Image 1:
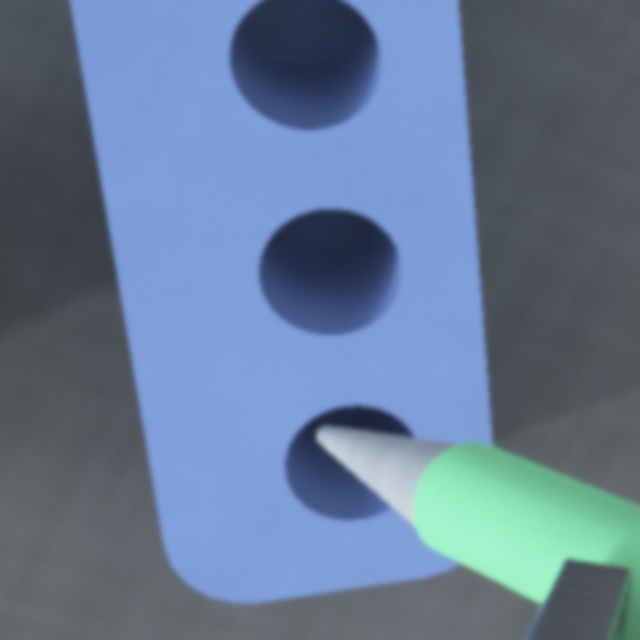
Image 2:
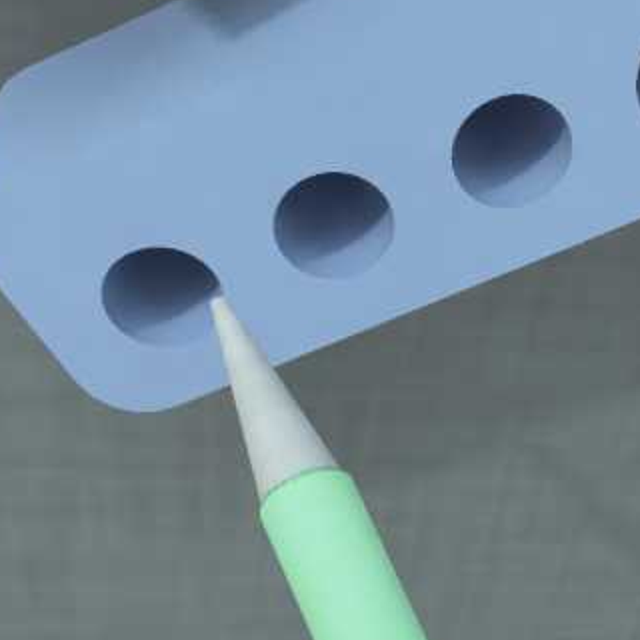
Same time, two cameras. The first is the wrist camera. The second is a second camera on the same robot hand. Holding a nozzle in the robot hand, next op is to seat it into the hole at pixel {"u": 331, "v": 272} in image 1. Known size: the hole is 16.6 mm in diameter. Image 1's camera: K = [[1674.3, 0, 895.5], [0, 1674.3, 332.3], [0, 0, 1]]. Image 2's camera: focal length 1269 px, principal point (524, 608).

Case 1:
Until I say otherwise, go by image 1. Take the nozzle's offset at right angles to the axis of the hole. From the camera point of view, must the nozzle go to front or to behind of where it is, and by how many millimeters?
To front, 17 mm

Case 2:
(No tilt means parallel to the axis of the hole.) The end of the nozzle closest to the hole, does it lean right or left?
It leans left.

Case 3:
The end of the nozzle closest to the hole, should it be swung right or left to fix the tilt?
It should be swung right.

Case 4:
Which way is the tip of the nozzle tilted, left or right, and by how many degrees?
Left, 26 degrees

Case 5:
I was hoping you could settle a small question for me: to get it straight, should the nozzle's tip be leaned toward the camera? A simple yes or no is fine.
Yes

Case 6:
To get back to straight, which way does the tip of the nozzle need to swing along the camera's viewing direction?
Toward the camera

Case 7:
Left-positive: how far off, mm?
3 mm

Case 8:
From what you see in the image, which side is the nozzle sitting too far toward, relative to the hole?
The left

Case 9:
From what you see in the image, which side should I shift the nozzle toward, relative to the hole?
The right
